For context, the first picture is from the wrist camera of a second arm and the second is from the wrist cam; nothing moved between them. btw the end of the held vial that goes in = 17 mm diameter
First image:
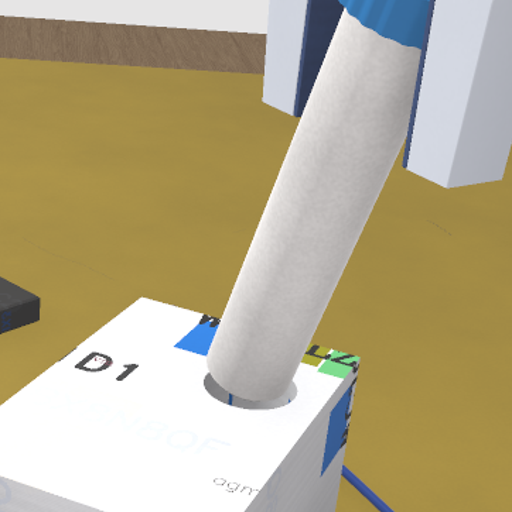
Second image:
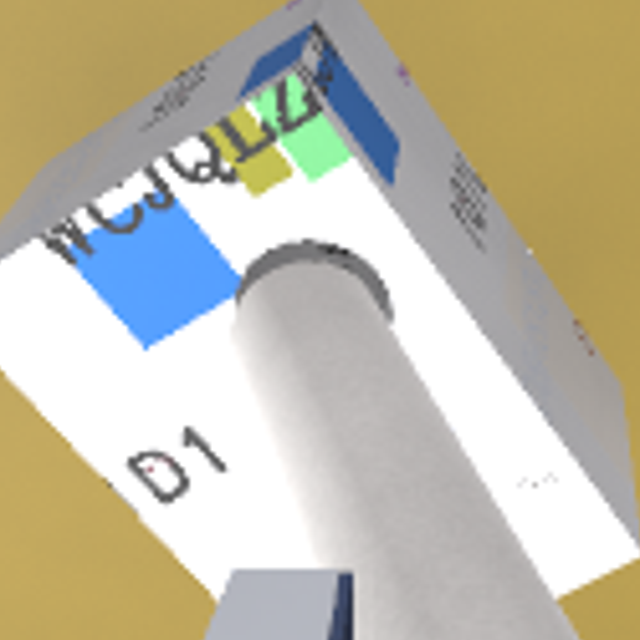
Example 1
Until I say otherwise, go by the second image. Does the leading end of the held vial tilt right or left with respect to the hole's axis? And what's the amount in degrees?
left, 18°
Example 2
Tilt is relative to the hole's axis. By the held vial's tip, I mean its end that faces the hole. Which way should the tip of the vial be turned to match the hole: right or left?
Right
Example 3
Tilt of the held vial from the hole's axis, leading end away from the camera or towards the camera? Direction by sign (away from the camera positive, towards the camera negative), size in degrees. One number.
7
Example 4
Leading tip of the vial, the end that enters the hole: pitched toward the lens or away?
Away
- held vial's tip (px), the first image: (247, 372)
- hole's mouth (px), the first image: (250, 385)
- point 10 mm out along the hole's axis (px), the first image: (256, 340)
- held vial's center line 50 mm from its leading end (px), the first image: (335, 168)
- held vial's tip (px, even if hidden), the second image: (303, 325)
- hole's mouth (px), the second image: (314, 311)
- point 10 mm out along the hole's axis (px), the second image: (303, 352)
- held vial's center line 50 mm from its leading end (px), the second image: (423, 570)
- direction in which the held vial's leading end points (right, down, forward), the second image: [-0.33, -0.48, 0.81]
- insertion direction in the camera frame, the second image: [0.00, -0.52, 0.86]
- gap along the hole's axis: 3 mm
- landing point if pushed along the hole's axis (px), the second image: (306, 315)
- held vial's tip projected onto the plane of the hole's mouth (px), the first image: (245, 384)
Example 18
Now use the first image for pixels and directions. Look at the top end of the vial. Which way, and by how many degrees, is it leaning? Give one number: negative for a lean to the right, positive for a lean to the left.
-12°
